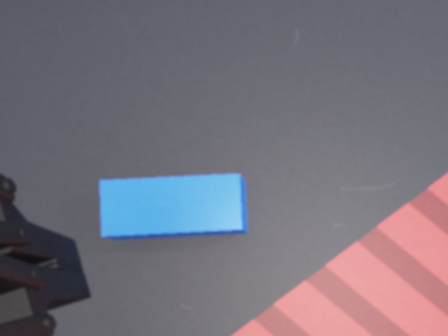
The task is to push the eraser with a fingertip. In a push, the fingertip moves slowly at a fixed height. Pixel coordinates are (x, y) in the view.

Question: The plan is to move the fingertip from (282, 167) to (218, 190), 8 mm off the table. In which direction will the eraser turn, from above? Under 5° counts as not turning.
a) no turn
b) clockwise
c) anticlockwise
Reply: a
